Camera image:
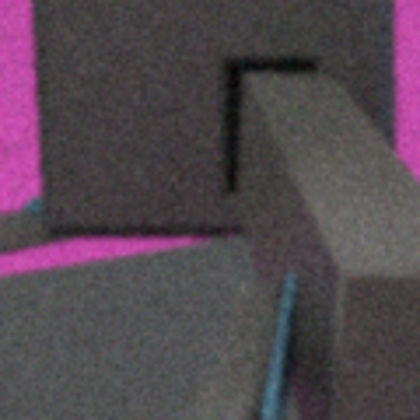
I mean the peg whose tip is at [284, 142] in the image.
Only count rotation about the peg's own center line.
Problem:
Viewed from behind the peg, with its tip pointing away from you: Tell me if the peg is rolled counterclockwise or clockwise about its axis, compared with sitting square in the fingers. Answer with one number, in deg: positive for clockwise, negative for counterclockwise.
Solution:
3
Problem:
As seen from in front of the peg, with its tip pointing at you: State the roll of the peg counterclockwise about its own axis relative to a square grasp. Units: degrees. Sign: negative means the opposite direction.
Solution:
3
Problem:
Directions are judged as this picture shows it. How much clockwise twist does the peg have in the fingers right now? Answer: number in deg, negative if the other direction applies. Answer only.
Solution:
3
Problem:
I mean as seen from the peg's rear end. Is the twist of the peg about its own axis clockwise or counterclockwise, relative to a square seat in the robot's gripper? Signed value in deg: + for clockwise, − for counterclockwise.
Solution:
3
